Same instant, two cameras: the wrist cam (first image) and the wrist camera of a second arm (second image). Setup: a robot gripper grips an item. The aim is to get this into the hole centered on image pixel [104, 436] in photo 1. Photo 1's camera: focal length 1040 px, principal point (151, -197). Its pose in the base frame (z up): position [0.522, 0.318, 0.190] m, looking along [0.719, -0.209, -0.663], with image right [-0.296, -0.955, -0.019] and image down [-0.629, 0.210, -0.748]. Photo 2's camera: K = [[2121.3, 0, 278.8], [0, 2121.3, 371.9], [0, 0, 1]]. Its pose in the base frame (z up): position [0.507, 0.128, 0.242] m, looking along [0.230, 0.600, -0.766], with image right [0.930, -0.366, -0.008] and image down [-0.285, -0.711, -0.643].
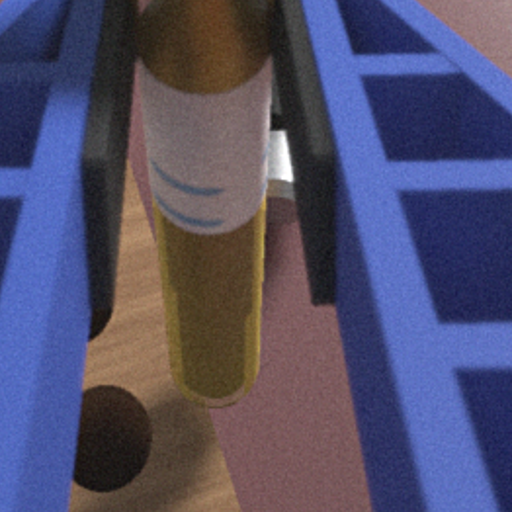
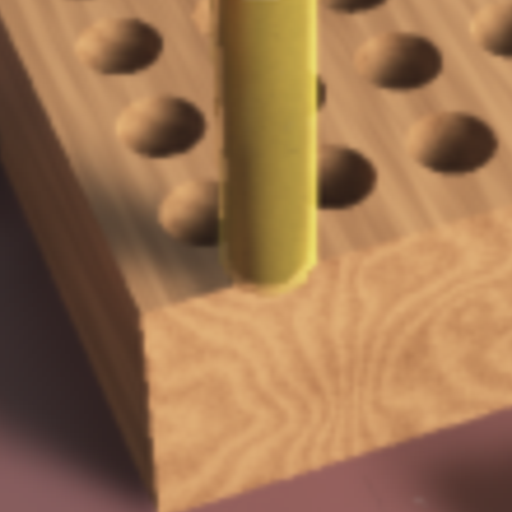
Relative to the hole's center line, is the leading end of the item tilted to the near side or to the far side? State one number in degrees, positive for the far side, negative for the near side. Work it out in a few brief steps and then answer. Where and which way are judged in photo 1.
Leading end at (214, 362)
50 mm back along its center line: (207, 160)
If it were straight, that would be at (225, 159)
The difference has a component of 0.0 px to the near side
At about 9.53 px/mm, that's 0.0 / 9.53 = 0.0 mm
Its top leans asin(0.0 / 50) = 0° that way
Answer: 0
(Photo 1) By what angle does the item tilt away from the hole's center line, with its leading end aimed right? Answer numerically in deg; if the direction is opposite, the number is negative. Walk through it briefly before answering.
Leading end at (214, 362)
50 mm back along its center line: (207, 160)
If it were straight, that would be at (225, 159)
The difference has a component of 17.6 px left
At about 10.33 px/mm, that's 17.6 / 10.33 = 1.7 mm
Its top leans asin(1.7 / 50) = 2° that way, so its leading end points right
Answer: +2
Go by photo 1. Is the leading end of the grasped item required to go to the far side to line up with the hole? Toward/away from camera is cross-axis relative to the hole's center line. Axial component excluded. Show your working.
Photo 1: leading end at (214, 362), hole at (104, 436)
Photo 2: leading end at (268, 265), hole at (206, 212)
Let g be the gap along the axis, d the offset away from photo 1's camera, and s the offset to the right in photo 1
s ≈ 14.4 mm
In photo 1 it looks 5.4 mm out along the axis: 0.3 g + 0.94 d - 0.15 s = 5.4
In photo 2 it looks -7.0 mm out along the axis: 0.7 g + 0.04 d - 0.71 s = -7.0
Solving: g = 4.2 mm, d = 6.7 mm
Answer: No
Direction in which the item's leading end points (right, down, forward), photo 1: [0.05, 0.75, 0.66]
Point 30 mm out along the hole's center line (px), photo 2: (197, 37)
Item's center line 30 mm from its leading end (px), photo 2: (263, 80)
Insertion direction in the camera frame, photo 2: [0.01, 0.64, 0.77]
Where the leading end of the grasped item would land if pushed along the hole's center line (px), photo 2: (268, 289)
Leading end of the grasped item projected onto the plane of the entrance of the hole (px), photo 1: (213, 375)
